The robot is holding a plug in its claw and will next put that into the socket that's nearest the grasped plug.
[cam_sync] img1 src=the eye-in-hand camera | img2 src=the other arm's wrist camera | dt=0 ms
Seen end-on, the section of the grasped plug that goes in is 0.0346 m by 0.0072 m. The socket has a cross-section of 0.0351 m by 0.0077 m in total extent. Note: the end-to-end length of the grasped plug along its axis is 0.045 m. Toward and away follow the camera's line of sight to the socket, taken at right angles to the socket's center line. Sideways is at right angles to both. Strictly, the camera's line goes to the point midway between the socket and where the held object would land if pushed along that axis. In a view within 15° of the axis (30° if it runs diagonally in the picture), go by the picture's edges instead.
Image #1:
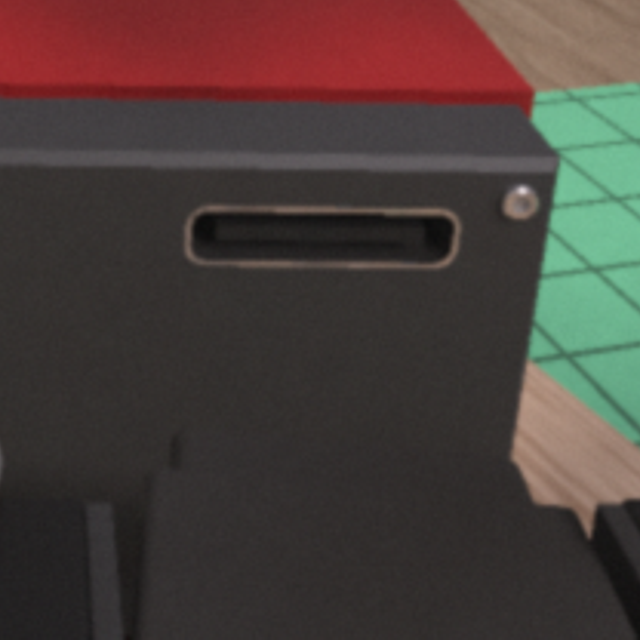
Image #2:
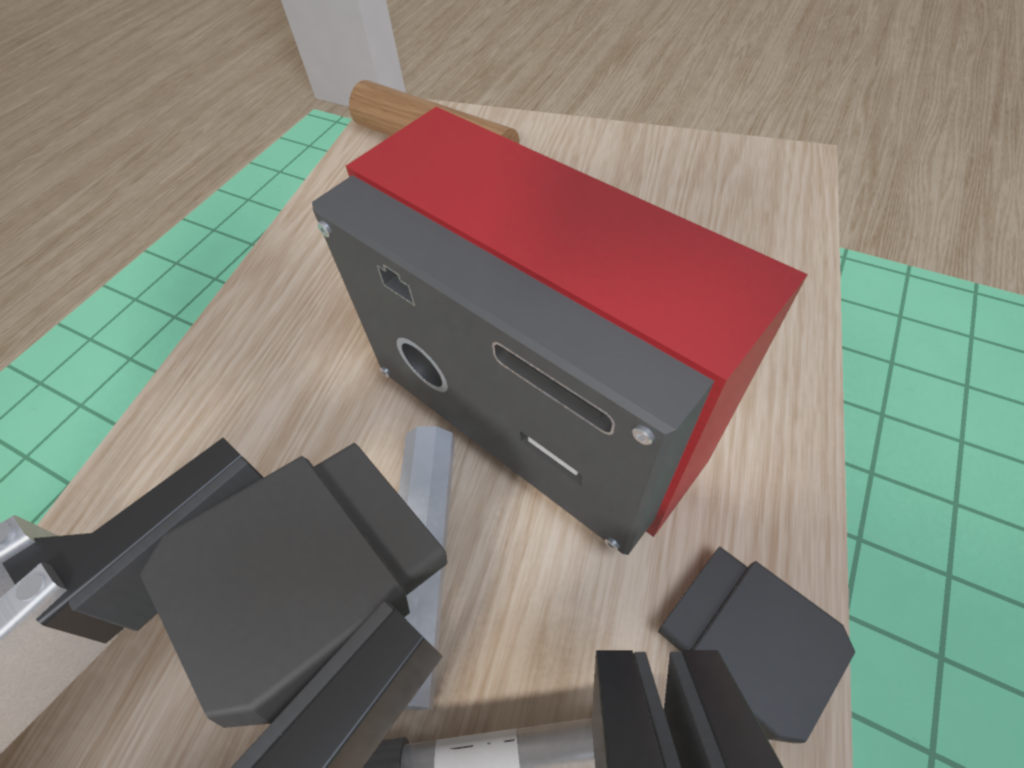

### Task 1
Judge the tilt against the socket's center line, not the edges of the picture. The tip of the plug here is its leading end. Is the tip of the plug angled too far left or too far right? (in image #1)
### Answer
Too far right
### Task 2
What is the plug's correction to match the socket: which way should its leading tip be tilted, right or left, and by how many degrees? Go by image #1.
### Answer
Left, 4 degrees
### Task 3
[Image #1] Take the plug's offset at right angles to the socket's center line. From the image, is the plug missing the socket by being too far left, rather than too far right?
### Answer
Yes
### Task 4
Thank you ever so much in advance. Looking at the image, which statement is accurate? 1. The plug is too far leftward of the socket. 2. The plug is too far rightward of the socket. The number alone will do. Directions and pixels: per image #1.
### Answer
1
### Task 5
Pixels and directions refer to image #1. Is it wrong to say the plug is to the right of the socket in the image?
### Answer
Yes
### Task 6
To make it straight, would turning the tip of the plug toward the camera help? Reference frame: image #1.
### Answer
Yes
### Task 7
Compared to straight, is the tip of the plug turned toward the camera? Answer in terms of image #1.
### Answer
No
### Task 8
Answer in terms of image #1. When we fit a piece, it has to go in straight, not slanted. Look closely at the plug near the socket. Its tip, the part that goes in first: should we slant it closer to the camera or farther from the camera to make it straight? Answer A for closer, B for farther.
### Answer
A
